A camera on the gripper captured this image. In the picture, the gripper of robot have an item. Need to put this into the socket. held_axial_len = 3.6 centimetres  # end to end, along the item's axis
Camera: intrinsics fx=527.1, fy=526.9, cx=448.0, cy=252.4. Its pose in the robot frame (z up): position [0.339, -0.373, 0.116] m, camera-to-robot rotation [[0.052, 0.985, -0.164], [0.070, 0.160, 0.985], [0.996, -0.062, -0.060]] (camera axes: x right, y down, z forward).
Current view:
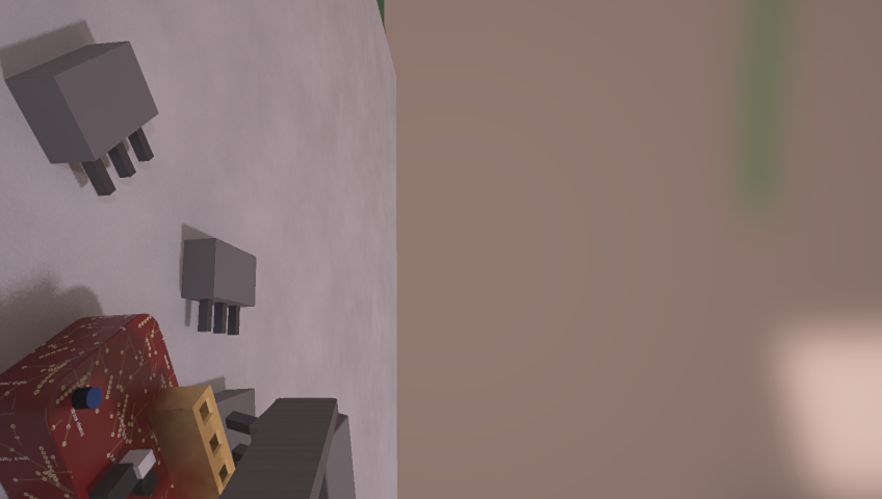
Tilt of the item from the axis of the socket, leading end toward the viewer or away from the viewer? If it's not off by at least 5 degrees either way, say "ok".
away

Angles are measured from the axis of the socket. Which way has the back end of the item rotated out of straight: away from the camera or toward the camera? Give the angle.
Toward the camera, 11°

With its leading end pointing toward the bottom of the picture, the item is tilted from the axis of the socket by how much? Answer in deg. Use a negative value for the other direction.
-15

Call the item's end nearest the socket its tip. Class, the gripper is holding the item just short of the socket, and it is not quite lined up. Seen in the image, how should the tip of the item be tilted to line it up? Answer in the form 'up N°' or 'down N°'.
down 15°

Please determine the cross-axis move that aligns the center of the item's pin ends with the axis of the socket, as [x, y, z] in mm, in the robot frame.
[-2.1, 3.6, 0.0]

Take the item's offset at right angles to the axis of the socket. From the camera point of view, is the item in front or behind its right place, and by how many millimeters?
In front, 3 mm

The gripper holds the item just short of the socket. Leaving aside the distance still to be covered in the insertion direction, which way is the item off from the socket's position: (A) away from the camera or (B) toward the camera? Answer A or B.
B

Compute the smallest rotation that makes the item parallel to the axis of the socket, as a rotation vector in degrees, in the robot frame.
[-13, -13, 0]

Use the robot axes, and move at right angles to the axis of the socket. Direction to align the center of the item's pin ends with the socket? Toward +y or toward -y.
+y
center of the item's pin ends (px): (236, 451)
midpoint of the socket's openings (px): (216, 442)
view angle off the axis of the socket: 63 degrees
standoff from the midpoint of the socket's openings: 8 mm
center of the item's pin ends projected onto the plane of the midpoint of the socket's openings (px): (210, 452)
